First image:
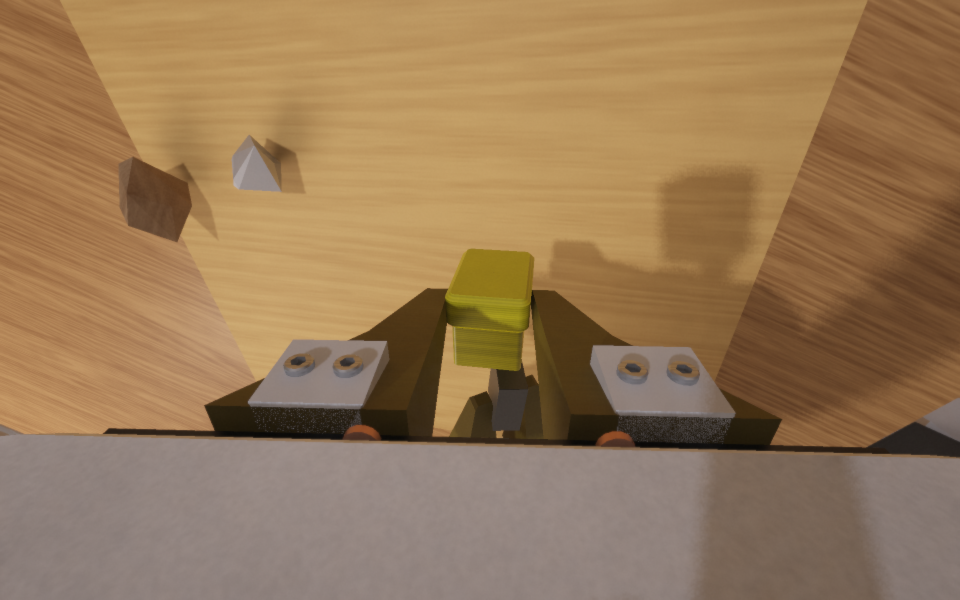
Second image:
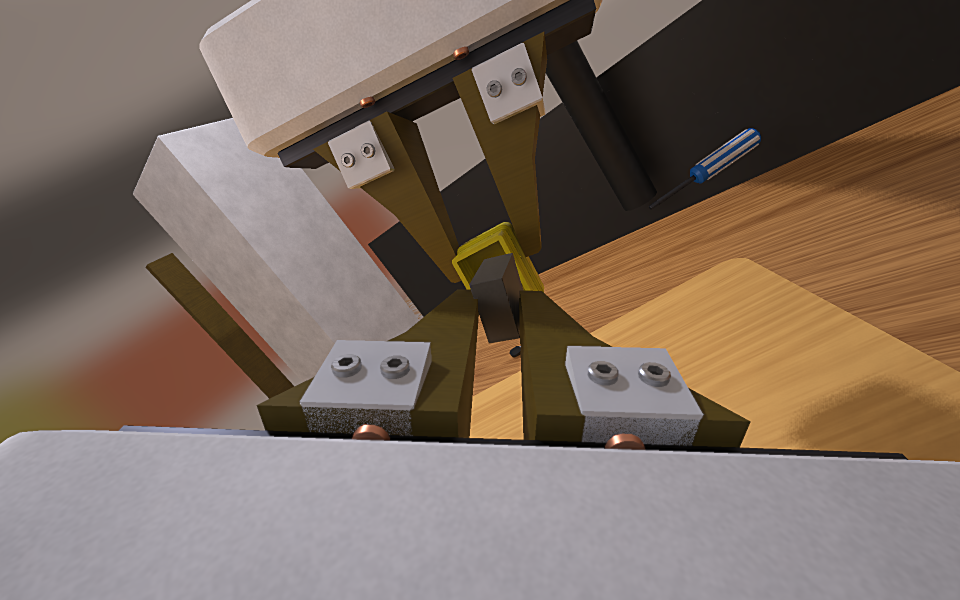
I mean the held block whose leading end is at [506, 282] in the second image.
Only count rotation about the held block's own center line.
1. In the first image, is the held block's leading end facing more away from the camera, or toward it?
toward

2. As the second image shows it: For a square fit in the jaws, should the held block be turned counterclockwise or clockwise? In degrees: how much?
clockwise, 17.3°

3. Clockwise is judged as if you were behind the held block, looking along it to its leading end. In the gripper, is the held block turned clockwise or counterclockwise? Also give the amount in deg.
counterclockwise, 17.3°
